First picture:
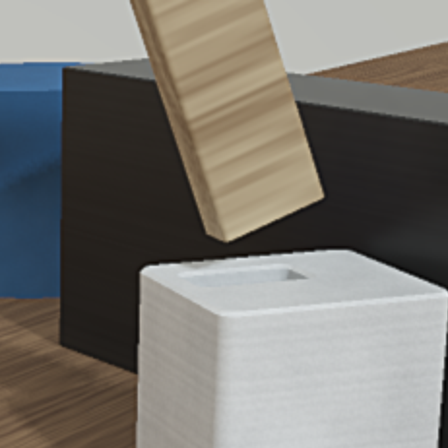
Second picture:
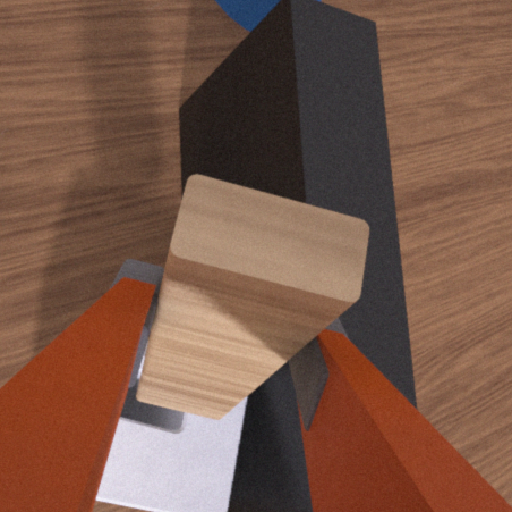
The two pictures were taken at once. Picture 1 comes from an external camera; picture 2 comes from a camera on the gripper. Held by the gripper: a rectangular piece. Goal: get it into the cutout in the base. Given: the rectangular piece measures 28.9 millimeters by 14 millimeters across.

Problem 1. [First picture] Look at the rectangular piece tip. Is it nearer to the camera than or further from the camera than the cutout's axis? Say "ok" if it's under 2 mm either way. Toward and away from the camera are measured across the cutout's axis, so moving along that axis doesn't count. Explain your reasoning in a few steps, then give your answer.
The first picture: tip at [264, 214], cutout at [245, 275]
The second picture: tip at [183, 389], cutout at [146, 398]
Let g be the gap along the axis, d the offset away from the first picture's camera, and s the offset to the right in the first picture
s ≈ 4.1 mm
In the first picture it looks 15.8 mm out along the axis: 0.97 g + 0.23 d = 15.8
In the second picture it looks -0.5 mm across the axis (down is positive): -0.65 d + 0.76 s = -0.5
Solving: g = 15.0 mm, d = 5.6 mm
Answer: further

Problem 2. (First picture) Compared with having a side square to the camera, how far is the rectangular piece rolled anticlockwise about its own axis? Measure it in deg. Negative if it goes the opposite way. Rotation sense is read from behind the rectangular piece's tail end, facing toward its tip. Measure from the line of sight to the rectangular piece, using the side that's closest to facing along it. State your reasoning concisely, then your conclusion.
Across its tip, its midline runs from [215, 237] to [314, 192]
Square to the camera, that would run from [210, 232] to [319, 196]
So it's rolled about 20° anticlockwise
Answer: +20

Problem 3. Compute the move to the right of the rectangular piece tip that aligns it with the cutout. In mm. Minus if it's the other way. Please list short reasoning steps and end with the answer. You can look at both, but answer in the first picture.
Tip at [264, 214], cutout at [245, 275]
Gap along the axis ≈ 14.9 mm
Pushed straight in, it lands at [262, 270]
Its miss has a component of 16.1 px to the right
Scale that way ≈ 3.9 px/mm
Offset = 16.1 / 3.9 = 4.1 mm
Answer: -4.1

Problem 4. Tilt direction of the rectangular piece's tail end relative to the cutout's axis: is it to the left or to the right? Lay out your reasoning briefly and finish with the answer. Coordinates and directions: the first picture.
Tip at [264, 214]
50 mm back along its center line: [207, 35]
If it were straight, that would be at [274, 19]
The difference has a component of 65.8 px to the left
At about 4.06 px/mm, that's 65.8 / 4.06 = 16.2 mm
Its tail end leans asin(16.2 / 50) = 19° that way, so its tip points to the right
Answer: left

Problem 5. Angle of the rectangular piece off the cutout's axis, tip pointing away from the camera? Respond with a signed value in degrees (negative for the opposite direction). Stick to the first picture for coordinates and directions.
+8
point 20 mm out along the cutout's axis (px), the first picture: [249, 199]
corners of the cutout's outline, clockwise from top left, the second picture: [109, 362], [191, 386], [181, 432], [97, 410]
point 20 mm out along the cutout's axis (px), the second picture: [170, 393]
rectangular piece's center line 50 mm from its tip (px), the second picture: [205, 352]
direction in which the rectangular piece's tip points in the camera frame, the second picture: [-0.16, 0.32, 0.93]
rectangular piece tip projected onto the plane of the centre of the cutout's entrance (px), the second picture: [164, 393]
